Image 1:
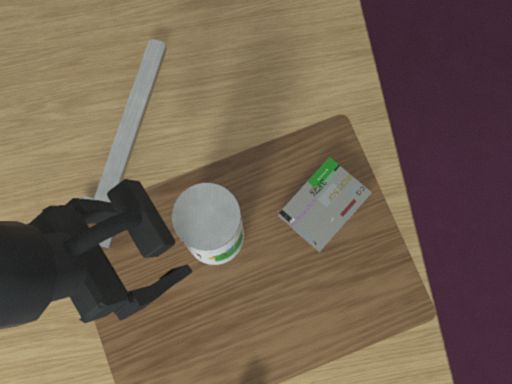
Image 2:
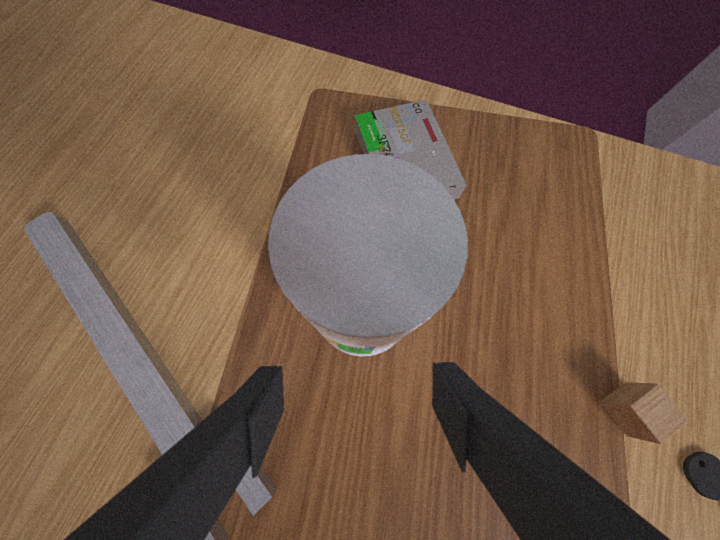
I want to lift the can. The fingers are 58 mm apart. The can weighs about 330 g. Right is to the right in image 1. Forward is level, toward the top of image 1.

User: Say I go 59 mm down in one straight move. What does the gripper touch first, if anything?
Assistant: Nothing
